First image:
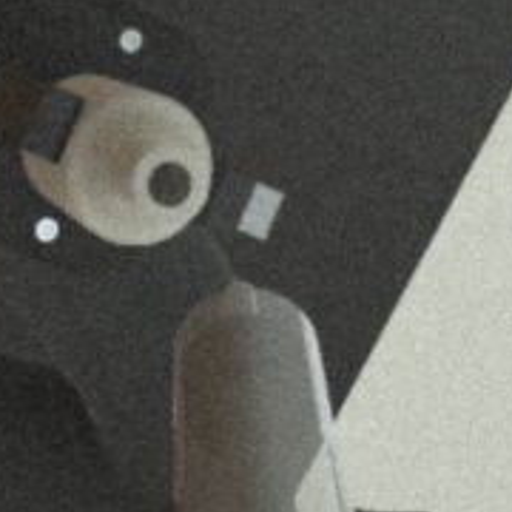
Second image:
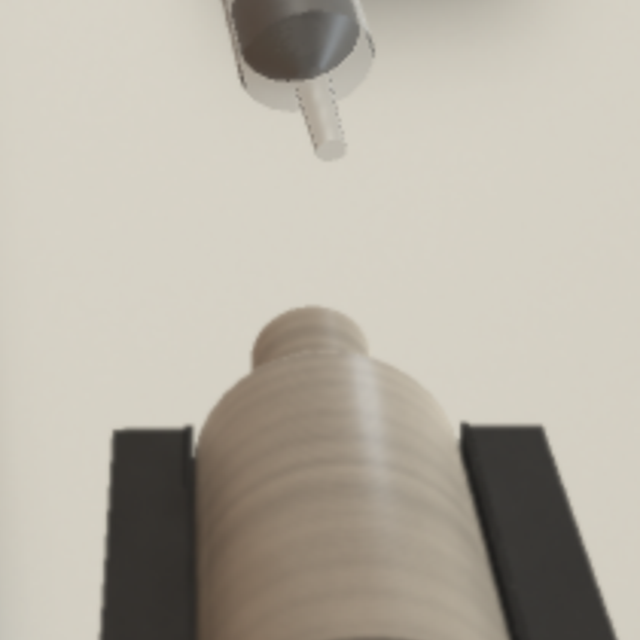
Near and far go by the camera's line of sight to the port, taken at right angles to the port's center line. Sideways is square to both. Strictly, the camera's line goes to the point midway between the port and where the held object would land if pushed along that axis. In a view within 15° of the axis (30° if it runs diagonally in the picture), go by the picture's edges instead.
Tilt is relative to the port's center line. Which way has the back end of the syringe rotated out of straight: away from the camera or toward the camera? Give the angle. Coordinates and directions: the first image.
Toward the camera, 5.4°
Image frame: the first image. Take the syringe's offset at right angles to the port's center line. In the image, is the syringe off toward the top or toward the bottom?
Bottom
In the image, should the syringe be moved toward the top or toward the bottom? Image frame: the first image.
Top
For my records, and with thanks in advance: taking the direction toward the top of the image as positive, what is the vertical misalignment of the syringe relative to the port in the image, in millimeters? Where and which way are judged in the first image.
-7.6 mm
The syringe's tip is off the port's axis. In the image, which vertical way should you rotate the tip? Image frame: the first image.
Down
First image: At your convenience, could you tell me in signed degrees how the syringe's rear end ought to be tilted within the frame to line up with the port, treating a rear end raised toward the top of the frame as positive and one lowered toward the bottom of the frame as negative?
+21.3°
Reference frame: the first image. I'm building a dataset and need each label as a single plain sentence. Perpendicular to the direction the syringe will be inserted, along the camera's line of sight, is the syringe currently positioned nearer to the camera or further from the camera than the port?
It is positioned further from the camera.
